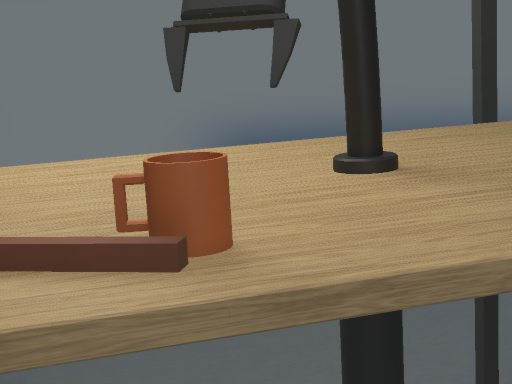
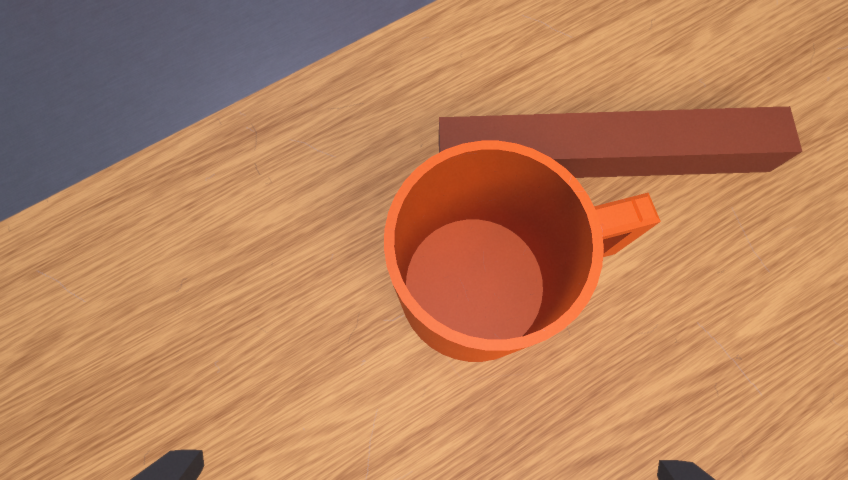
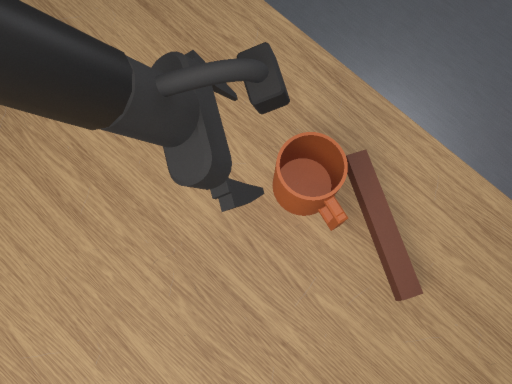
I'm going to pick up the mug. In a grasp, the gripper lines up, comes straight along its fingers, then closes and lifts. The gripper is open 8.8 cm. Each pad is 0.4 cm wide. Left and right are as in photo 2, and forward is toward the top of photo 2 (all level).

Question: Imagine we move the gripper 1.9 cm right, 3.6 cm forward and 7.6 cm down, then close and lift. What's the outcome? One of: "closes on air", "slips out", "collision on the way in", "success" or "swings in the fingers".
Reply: slips out

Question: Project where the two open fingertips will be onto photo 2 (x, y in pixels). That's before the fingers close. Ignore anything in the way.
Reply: [362, 320] and [604, 324]

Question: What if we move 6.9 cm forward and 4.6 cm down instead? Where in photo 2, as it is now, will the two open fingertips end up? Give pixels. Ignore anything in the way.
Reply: [294, 208] and [565, 211]

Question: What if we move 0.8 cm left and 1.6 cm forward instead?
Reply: [175, 371] and [607, 379]

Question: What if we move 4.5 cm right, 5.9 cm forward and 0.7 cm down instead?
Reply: [434, 189] and [804, 193]

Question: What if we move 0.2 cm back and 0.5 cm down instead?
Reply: [212, 467] and [647, 477]
